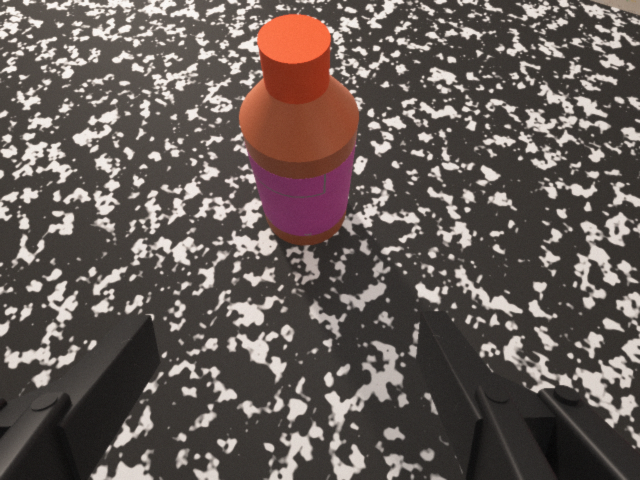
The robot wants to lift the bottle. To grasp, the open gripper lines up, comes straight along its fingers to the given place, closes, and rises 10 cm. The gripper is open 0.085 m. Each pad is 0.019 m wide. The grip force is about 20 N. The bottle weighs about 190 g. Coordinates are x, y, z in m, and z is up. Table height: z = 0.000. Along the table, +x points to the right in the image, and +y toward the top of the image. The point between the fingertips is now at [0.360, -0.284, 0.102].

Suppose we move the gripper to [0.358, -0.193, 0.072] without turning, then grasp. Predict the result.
It's held firmly, and lifts cleanly.
